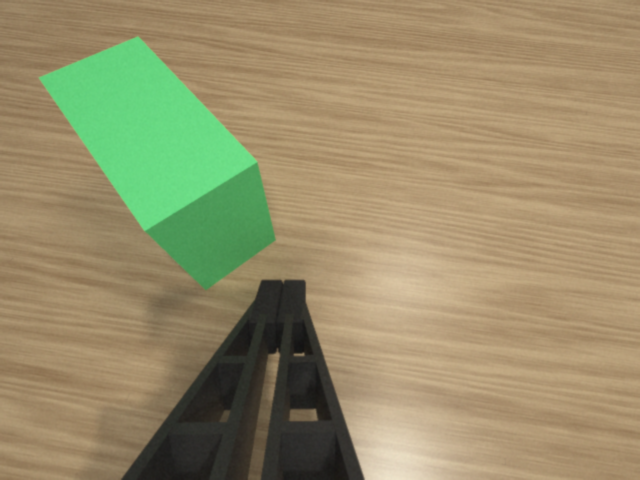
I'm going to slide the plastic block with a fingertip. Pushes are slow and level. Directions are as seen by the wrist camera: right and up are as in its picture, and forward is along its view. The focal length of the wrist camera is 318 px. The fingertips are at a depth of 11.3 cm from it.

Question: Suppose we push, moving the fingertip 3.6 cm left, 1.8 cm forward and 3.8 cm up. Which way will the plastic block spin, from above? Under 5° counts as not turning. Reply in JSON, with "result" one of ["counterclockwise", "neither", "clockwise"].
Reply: {"result": "neither"}

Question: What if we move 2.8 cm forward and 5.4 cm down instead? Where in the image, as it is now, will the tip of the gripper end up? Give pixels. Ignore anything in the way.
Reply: (290, 403)

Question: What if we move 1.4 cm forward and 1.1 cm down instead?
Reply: (287, 314)

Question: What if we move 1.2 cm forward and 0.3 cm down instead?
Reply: (287, 296)

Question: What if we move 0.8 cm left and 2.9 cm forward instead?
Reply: (272, 282)
